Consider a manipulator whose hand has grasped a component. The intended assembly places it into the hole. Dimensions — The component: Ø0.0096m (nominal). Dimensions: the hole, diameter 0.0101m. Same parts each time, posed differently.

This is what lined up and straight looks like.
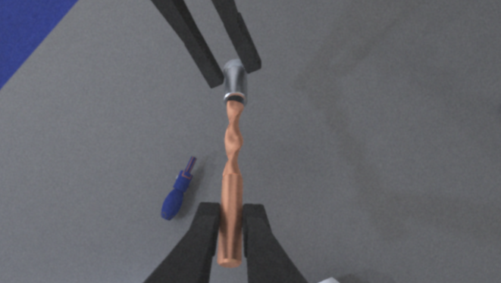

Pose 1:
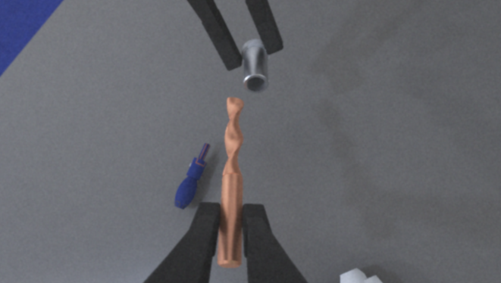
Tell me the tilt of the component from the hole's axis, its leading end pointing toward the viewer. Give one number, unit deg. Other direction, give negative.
0
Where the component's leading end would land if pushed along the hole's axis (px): (235, 96)
